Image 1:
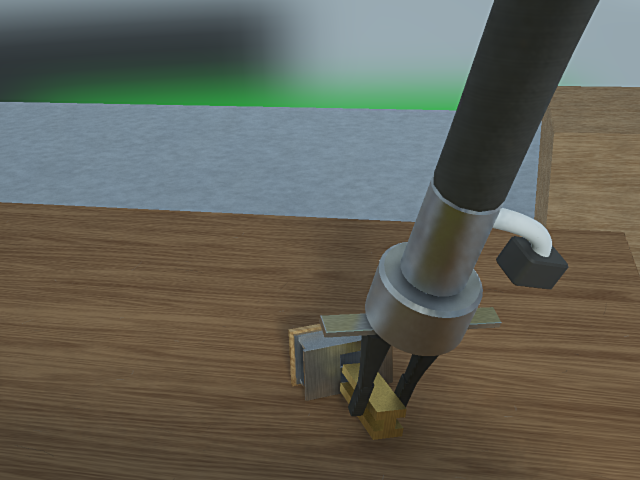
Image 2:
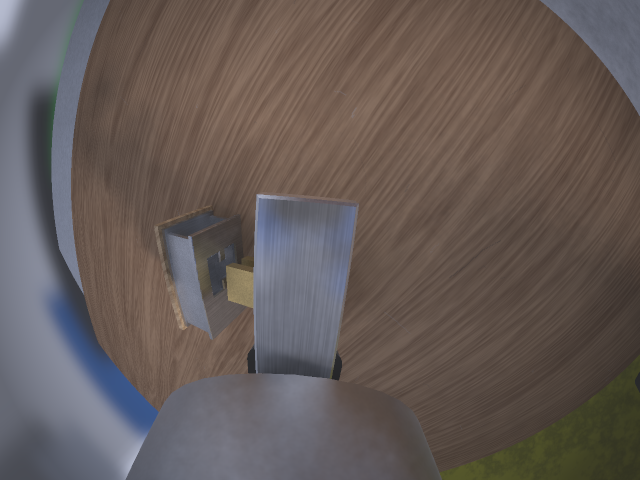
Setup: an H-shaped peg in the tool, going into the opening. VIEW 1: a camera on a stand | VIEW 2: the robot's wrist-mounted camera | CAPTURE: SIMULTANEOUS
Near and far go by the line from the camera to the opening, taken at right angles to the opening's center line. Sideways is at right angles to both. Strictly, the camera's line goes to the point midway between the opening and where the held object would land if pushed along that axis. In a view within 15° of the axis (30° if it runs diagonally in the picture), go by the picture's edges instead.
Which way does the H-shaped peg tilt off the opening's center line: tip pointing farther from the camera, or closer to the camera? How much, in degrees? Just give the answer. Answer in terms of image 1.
Closer, 1°
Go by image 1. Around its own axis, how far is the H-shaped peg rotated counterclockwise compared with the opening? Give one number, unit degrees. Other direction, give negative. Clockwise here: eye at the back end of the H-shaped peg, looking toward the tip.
-8
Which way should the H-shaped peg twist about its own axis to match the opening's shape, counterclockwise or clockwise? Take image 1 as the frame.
Counterclockwise
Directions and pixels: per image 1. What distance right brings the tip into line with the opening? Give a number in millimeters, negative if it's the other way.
6
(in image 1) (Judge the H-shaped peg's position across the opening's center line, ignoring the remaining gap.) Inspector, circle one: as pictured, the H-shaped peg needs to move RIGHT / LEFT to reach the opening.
Right
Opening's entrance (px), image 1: [356, 366]
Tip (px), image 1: [355, 376]
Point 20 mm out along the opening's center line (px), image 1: [365, 378]
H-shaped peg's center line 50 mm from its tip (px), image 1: [378, 408]
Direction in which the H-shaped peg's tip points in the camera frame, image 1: [-0.33, -0.36, 0.87]
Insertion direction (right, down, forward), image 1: [-0.32, -0.35, 0.88]
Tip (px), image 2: [237, 277]
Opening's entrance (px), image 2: [224, 269]
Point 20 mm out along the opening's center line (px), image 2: [247, 276]
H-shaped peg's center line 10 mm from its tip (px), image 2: [249, 280]
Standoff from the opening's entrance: 9 mm
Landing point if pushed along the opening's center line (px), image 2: [227, 274]
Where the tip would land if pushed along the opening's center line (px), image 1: [351, 370]
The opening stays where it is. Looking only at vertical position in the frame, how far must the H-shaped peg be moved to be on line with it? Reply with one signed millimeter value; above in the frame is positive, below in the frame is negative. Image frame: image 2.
+3 mm
